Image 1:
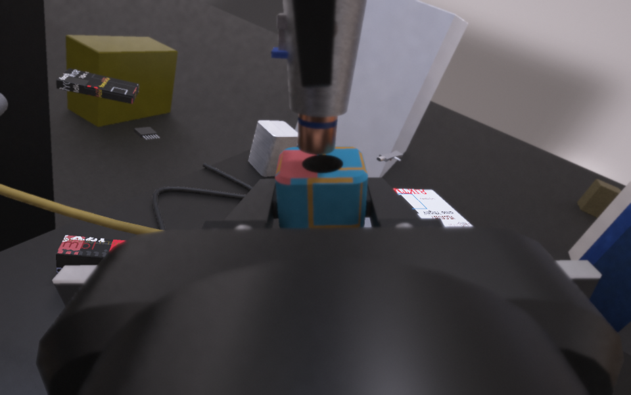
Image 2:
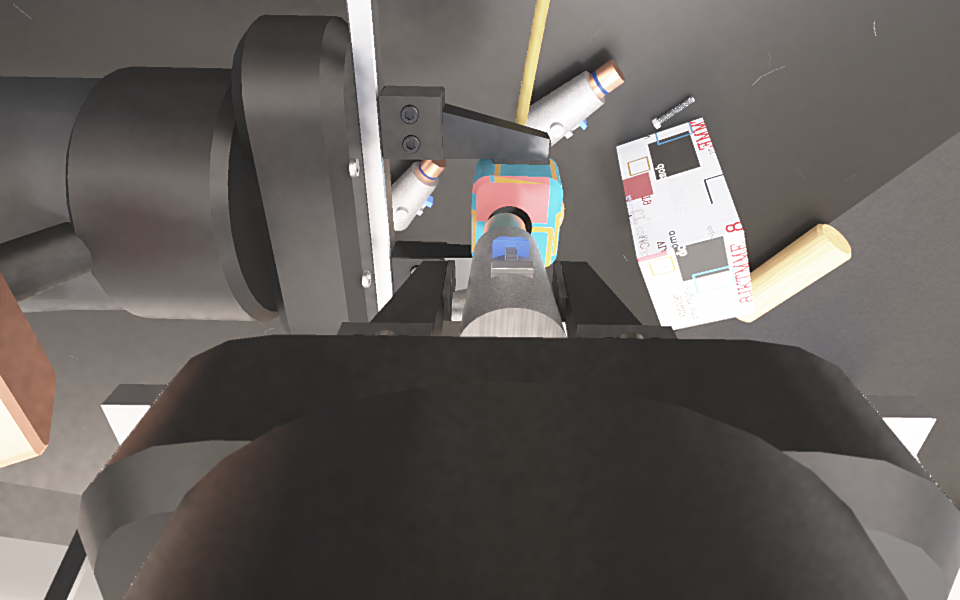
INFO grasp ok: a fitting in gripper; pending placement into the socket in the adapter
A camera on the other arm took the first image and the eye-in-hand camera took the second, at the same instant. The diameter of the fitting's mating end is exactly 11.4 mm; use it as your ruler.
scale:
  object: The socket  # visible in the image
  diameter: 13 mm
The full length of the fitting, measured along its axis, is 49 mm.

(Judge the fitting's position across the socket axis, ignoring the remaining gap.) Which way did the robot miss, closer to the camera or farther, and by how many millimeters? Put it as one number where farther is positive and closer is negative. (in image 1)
-1.3 mm

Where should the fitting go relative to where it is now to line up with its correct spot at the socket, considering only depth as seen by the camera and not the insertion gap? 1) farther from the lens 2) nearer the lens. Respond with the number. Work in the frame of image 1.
1

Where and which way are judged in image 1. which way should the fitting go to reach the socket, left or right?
right

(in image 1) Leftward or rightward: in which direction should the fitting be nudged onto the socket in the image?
Rightward
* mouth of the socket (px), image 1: (322, 163)
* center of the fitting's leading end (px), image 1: (316, 147)
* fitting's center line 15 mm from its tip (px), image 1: (319, 98)
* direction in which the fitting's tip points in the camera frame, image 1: [-0.05, 0.87, 0.49]
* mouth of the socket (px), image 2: (509, 227)
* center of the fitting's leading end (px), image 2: (504, 230)
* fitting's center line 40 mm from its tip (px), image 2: (510, 324)
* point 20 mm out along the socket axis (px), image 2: (509, 262)
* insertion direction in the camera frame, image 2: [0.05, -0.54, 0.84]
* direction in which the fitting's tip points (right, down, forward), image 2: [0.01, -0.60, 0.80]
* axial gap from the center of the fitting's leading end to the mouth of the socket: 6.0 mm
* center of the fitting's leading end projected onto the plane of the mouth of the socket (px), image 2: (504, 221)
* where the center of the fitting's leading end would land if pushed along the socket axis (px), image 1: (316, 165)
